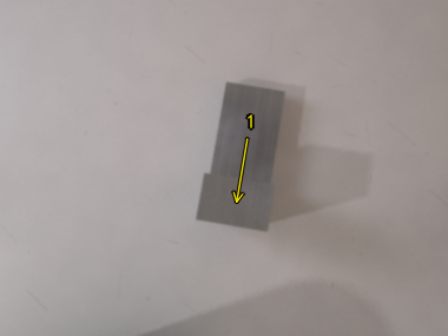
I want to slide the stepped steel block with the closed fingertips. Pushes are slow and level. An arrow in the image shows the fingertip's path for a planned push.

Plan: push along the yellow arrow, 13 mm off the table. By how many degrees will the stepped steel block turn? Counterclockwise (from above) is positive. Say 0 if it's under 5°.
0
